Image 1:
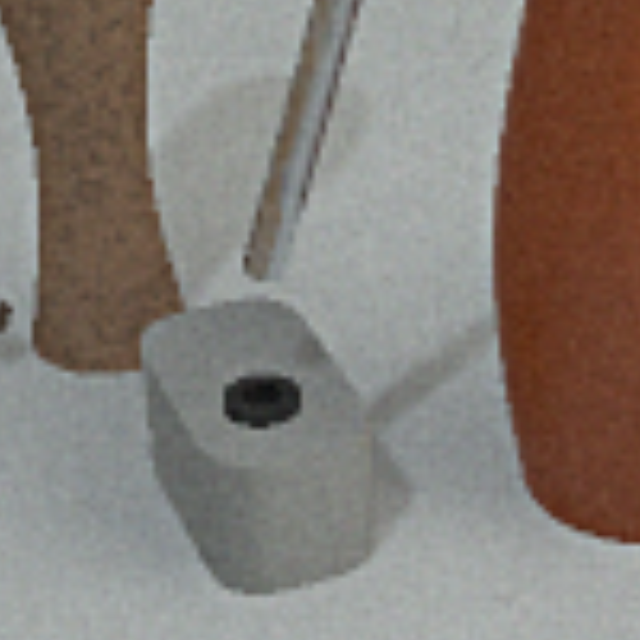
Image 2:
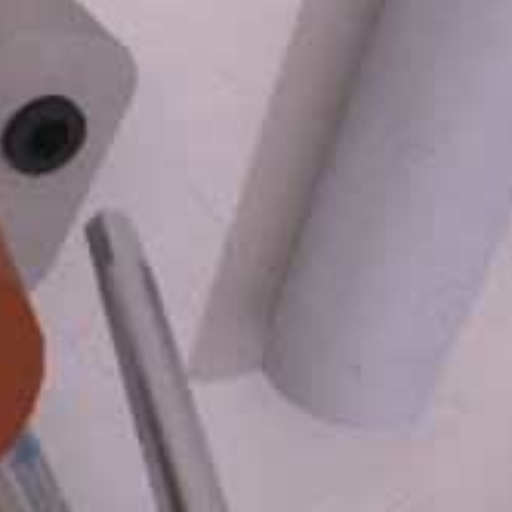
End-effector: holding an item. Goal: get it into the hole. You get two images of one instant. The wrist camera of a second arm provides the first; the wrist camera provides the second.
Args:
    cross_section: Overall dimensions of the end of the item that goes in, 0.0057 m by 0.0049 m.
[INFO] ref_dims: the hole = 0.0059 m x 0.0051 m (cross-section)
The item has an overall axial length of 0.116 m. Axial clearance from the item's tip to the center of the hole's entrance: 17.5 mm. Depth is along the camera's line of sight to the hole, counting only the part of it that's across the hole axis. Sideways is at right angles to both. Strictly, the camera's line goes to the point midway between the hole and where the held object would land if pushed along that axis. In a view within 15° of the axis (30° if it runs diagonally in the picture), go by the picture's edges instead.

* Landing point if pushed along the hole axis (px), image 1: (269, 390)
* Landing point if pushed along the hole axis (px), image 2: (37, 141)
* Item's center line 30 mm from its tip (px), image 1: (323, 52)
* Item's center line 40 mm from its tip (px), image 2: (184, 479)
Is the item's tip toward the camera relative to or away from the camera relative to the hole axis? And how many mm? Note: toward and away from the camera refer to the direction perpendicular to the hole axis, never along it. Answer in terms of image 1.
Away, 1 mm
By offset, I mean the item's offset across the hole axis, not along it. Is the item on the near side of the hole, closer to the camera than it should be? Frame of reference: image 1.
No
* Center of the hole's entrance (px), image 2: (47, 139)
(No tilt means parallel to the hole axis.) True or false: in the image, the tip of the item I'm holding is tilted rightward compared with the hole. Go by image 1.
False
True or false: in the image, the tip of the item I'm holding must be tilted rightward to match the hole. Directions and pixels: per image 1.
True
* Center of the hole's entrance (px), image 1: (261, 394)
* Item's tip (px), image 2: (109, 227)
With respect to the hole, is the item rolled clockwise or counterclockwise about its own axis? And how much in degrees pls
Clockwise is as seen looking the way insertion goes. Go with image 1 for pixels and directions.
Counterclockwise, 16°
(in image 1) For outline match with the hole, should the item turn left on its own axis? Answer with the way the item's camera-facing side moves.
Yes
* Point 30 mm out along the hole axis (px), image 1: (246, 191)
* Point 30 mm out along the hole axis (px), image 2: (180, 294)
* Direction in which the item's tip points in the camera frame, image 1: [-0.26, 0.90, 0.35]
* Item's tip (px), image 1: (261, 274)
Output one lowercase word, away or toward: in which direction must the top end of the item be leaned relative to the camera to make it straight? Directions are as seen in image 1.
toward
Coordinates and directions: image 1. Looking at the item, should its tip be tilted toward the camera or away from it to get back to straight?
away
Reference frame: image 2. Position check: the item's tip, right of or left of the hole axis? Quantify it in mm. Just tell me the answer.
Left, 1 mm
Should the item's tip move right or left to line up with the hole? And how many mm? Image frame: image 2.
Right, 1 mm
